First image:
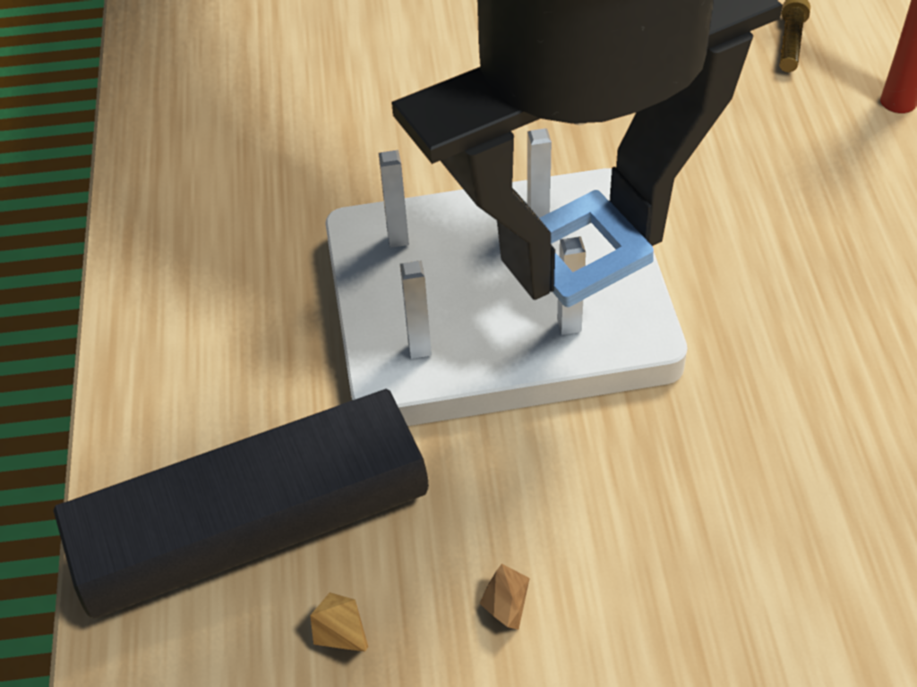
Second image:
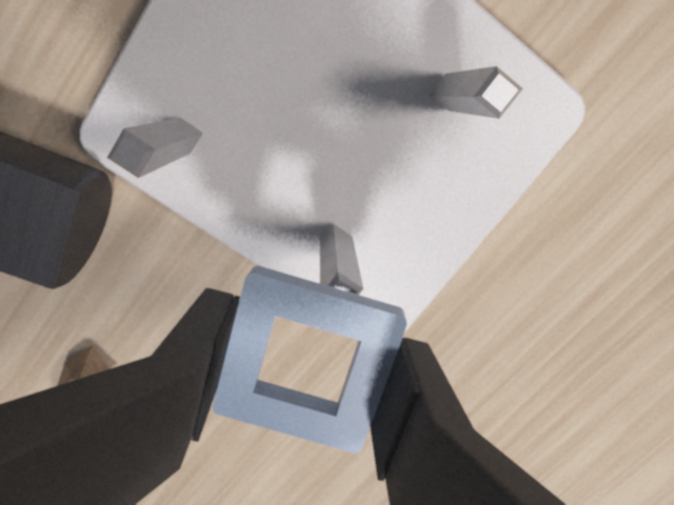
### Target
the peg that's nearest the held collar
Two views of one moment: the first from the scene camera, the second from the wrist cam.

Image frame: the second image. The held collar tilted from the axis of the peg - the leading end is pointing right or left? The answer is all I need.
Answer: right
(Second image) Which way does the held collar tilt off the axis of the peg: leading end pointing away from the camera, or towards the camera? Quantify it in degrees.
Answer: away, 3 degrees
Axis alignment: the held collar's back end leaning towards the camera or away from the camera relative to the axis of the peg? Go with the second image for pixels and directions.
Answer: towards
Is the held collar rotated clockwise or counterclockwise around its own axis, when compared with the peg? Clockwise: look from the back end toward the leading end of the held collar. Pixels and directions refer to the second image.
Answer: counterclockwise
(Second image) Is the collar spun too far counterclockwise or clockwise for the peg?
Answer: Counterclockwise
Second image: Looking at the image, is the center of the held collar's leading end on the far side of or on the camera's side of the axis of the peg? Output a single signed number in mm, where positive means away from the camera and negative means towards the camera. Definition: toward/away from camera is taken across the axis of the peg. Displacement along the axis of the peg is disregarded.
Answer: +10.3
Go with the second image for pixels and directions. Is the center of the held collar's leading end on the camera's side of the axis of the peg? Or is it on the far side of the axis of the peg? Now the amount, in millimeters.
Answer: far side, 10.3 mm
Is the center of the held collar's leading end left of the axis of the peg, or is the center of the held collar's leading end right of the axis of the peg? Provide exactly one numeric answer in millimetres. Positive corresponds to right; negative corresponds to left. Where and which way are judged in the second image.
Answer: -7.5
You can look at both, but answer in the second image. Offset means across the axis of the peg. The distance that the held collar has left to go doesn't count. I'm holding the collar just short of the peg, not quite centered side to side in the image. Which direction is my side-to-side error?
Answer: Leftward.
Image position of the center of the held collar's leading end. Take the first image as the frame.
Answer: [582, 252]
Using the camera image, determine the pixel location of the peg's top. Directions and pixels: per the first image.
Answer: [572, 243]
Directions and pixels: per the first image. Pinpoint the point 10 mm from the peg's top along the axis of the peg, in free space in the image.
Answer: [573, 222]
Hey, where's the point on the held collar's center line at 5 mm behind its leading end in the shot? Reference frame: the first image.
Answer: [581, 242]
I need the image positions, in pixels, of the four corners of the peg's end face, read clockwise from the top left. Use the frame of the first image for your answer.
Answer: [563, 238], [578, 236], [582, 247], [567, 250]
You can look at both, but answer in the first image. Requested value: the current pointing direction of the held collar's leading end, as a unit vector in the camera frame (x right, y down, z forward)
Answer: [0.13, 0.61, 0.79]
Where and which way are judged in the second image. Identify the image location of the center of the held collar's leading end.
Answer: [308, 355]
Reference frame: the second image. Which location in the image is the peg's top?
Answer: [341, 294]
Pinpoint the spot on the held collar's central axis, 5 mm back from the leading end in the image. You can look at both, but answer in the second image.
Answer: [306, 366]
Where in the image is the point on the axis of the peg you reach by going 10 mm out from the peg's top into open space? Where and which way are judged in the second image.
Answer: [343, 313]
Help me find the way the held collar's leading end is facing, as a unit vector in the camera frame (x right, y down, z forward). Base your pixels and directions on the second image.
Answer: [0.05, -0.27, 0.96]
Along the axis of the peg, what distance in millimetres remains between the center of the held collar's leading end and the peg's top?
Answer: 9.0 mm
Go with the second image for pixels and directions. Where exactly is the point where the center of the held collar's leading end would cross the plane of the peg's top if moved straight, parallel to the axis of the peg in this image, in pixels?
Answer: [309, 335]
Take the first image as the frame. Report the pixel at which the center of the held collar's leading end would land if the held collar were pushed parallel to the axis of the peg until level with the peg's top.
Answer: [581, 271]
